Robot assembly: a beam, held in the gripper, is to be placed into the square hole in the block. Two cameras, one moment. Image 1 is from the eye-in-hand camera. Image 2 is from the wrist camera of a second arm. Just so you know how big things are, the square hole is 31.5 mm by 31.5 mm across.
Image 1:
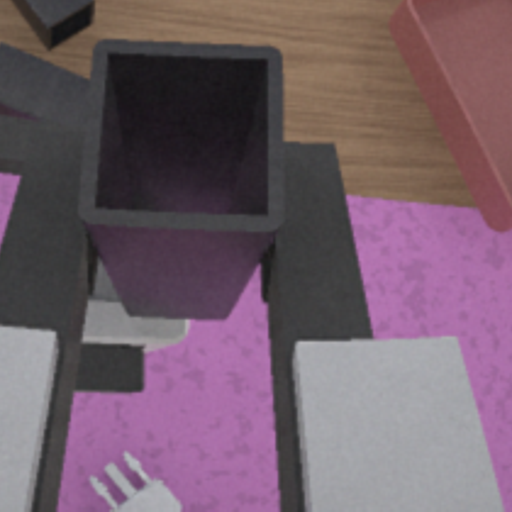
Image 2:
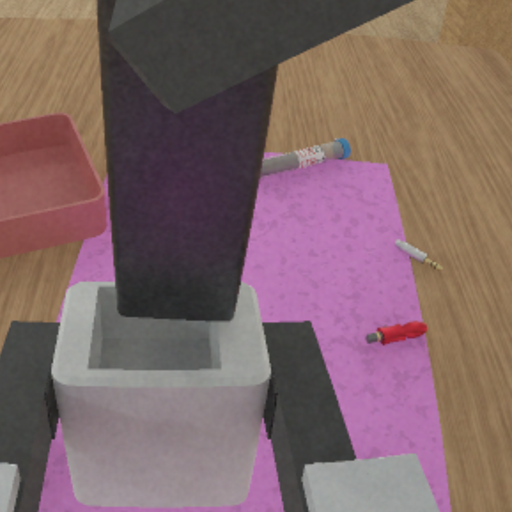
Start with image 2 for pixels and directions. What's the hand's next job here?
Swing the beam's rear end 16° to the far side, pivoting on its leading end. Roll it 3° counterclockwise, as seen from its rear end. Move the beam 5.9 mm left and 14.8 mm to the near side. Then slide it straight in.
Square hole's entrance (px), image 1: (125, 250)
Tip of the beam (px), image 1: (178, 269)
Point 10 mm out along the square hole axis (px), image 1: (132, 244)
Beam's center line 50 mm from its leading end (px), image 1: (180, 234)
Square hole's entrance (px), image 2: (155, 325)
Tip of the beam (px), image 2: (178, 272)
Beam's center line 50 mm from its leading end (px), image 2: (185, 128)
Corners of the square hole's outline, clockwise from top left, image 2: (98, 286), (212, 286), (221, 369), (87, 369)
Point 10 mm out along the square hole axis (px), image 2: (154, 295)
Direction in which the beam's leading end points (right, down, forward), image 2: [-0.01, 0.72, 0.69]
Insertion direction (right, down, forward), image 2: [0.00, 0.88, 0.47]
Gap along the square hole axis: 5.8 mm
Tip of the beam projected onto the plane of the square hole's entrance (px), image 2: (177, 289)
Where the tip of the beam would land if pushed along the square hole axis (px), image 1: (173, 272)
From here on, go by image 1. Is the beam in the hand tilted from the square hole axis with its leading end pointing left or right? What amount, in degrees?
Right, 16°
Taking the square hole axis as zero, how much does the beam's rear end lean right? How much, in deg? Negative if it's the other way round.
-16
